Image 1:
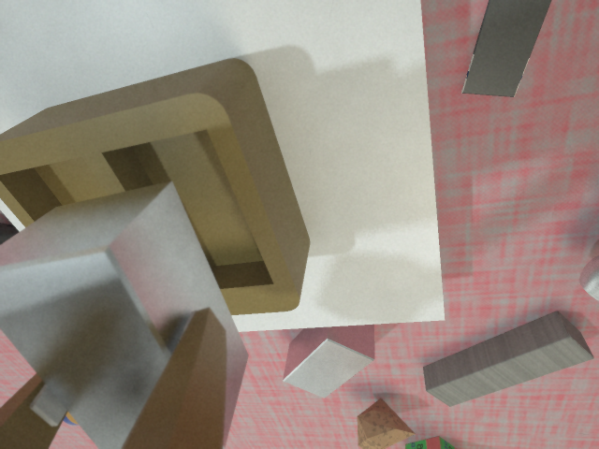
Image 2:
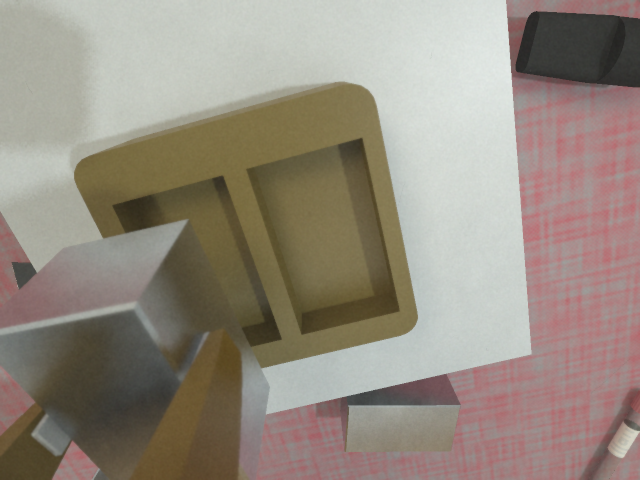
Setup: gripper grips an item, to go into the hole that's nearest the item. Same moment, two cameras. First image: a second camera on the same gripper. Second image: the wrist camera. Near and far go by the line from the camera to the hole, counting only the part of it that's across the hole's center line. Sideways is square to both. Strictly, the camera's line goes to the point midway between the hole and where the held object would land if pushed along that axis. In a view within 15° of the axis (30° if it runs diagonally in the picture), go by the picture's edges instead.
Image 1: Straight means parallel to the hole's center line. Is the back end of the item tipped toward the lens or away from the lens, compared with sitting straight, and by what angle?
Toward the lens, 9°
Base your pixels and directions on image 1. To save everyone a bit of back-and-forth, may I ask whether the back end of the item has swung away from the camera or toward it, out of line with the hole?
Toward
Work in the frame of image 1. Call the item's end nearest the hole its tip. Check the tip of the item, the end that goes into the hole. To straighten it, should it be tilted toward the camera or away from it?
Toward the camera
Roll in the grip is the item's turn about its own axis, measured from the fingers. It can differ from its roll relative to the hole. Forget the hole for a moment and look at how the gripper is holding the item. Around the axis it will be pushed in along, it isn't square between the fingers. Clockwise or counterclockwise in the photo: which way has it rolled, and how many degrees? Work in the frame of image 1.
clockwise, 8 degrees
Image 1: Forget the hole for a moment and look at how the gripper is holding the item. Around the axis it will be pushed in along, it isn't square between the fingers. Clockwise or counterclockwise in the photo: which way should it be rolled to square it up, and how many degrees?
counterclockwise, 8 degrees
